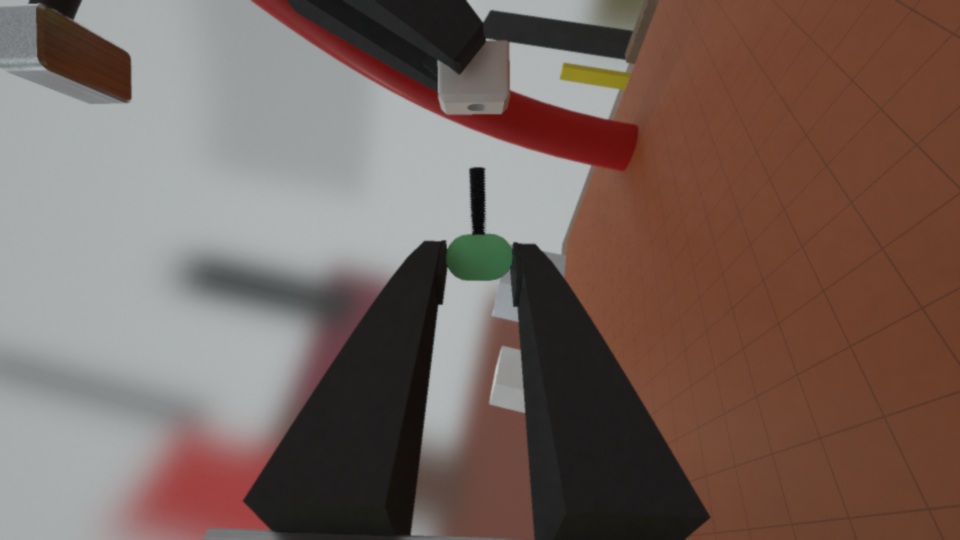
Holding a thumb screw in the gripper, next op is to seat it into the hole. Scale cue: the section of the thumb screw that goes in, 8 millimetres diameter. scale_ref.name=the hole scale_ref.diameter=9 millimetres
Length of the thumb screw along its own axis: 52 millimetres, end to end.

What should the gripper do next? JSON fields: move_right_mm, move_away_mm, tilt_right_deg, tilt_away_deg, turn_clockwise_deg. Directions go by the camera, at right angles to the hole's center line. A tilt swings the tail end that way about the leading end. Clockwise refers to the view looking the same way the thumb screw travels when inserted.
{"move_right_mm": 0.3, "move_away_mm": -4.1, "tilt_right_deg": -1, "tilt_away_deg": 0, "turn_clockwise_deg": 0}
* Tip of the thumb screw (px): (477, 168)
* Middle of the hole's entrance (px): (477, 107)
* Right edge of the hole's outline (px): (487, 107)
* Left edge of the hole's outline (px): (467, 107)
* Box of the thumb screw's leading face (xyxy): [468, 166, 485, 170]
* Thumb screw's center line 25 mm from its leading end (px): (478, 222)
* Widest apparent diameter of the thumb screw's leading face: 16 px
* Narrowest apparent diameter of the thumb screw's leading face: 3 px
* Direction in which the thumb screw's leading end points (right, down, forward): [-0.02, -1.00, -0.08]
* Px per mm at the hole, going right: 2.2
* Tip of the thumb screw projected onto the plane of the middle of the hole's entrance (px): (476, 110)
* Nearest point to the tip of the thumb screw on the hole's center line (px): (477, 166)
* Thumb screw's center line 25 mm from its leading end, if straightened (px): (477, 222)
